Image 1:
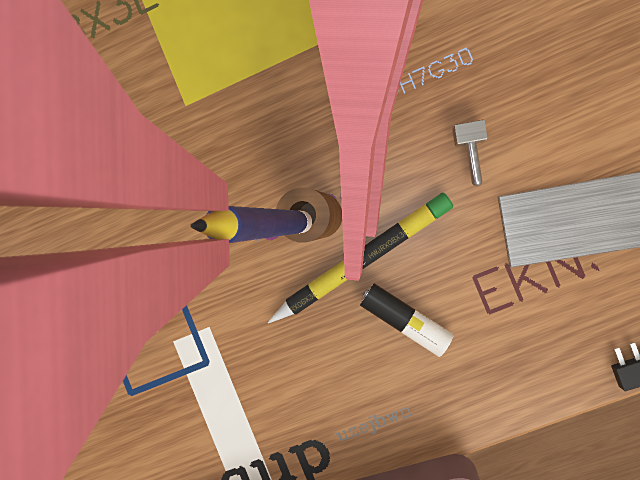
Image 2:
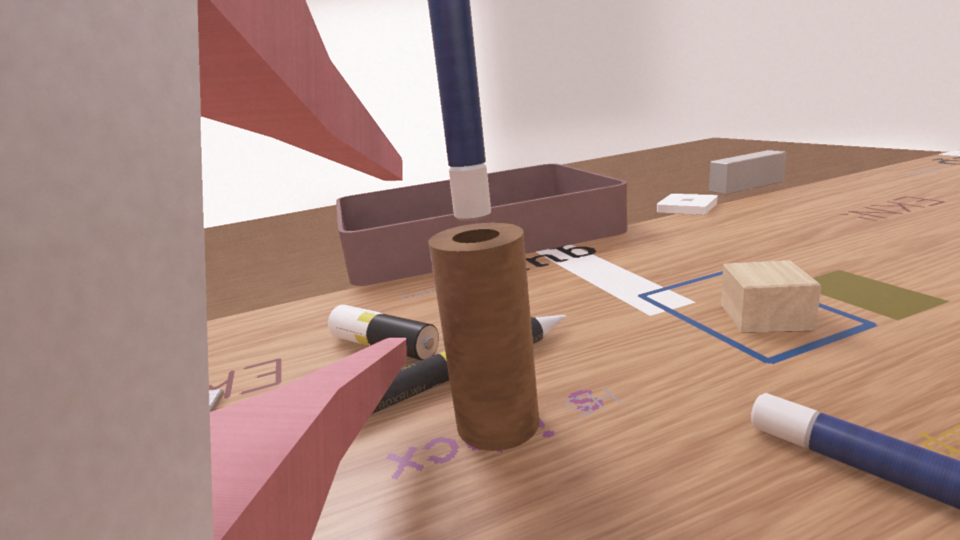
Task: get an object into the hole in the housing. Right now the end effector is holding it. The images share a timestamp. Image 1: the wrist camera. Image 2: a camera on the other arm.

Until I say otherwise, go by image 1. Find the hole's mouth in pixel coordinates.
[302, 215]
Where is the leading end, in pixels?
[301, 221]
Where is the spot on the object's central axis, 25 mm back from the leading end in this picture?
[291, 222]
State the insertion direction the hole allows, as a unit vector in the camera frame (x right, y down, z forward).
[0.13, -0.03, 0.99]
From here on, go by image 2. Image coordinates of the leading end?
[473, 217]
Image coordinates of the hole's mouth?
[475, 235]
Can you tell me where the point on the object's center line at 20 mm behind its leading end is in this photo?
[464, 140]
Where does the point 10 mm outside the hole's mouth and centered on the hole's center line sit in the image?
[471, 198]
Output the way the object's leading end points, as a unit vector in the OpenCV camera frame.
[0.10, 0.93, 0.34]
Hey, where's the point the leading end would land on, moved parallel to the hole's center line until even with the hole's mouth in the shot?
[474, 232]
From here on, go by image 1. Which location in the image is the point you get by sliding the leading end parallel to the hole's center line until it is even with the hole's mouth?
[303, 221]
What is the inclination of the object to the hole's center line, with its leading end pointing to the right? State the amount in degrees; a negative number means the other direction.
0
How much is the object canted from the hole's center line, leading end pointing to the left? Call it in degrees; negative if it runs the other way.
0
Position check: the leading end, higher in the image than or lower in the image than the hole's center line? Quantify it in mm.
3.1 mm lower
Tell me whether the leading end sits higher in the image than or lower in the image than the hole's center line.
lower
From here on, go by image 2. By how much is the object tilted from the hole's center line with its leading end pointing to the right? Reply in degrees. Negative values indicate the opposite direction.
0
